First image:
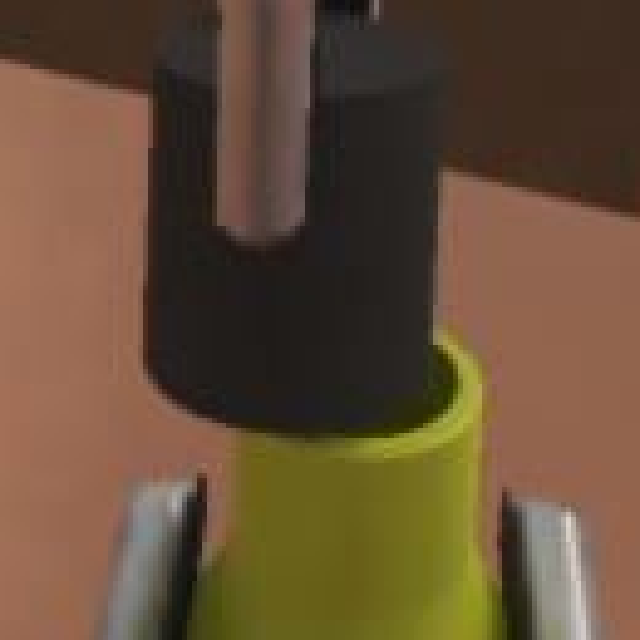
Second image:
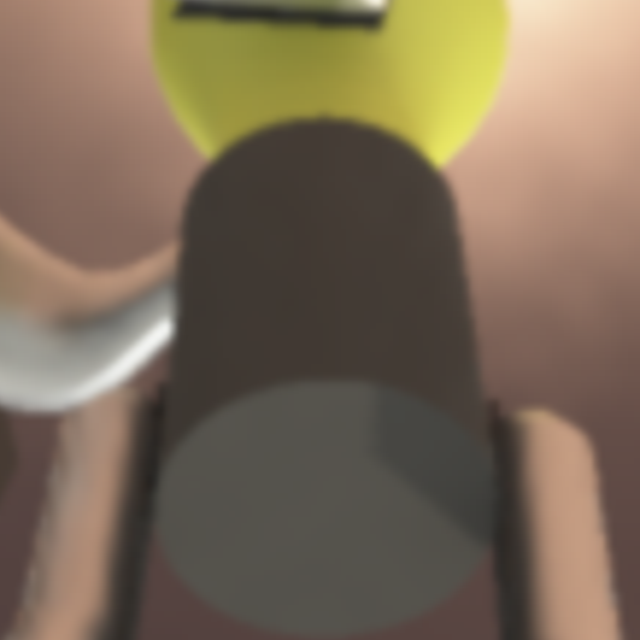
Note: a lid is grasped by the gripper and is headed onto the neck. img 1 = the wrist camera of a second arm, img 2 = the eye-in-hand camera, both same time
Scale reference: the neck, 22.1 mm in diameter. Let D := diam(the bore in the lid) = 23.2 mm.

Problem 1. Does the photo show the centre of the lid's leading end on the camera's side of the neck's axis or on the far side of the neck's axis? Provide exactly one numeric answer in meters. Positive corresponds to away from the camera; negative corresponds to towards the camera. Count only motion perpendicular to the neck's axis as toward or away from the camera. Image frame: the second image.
-0.0067
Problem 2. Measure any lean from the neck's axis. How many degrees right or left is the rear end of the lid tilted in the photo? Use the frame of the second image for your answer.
3° right.
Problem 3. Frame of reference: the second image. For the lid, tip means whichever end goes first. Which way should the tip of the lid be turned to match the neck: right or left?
Right
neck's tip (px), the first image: [358, 373]
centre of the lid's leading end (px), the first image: [287, 351]
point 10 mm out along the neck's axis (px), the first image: [363, 268]
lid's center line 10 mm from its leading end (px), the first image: [291, 244]
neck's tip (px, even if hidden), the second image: [317, 275]
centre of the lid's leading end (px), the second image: [320, 228]
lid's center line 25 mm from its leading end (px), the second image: [326, 475]
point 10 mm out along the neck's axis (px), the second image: [313, 365]
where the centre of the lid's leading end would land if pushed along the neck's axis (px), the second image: [320, 220]
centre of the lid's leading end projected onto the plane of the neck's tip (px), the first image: [286, 362]
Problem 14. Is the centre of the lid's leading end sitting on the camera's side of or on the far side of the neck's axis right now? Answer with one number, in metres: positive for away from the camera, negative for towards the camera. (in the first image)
0.0013
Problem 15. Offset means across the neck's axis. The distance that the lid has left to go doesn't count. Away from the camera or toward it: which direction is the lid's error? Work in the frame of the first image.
Away from the camera.
